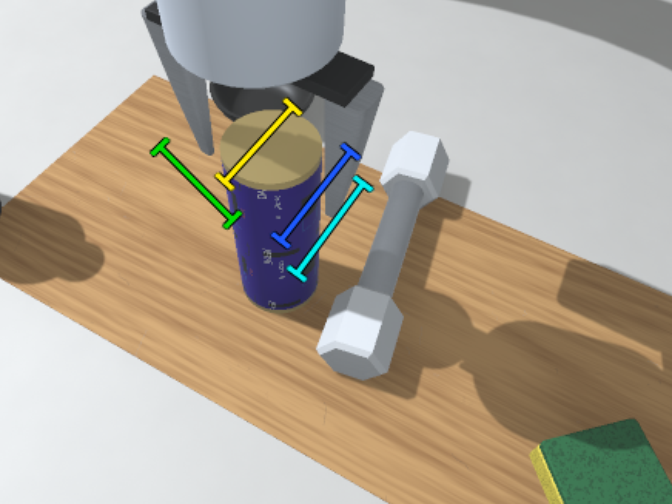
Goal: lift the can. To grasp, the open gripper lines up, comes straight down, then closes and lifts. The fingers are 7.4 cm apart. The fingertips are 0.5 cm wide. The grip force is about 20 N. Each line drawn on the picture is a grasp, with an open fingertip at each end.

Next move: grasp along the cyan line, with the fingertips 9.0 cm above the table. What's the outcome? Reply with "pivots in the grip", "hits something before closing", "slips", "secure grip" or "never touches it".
never touches it
